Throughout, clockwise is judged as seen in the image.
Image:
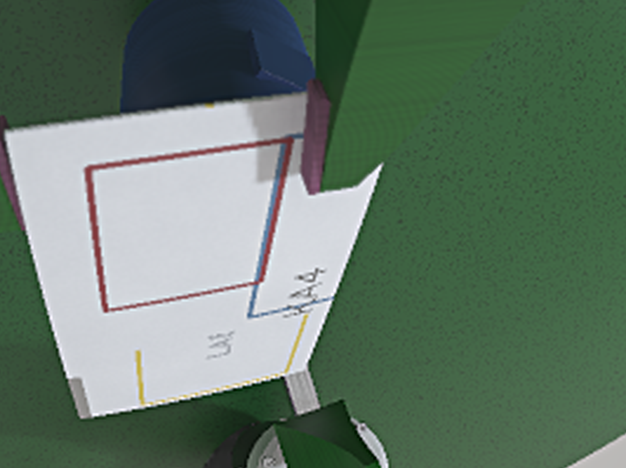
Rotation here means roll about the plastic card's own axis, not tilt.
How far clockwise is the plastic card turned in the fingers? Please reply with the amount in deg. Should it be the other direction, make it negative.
-7
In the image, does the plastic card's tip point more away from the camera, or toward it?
away
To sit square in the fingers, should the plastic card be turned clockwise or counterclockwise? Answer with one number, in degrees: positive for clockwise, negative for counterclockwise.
7
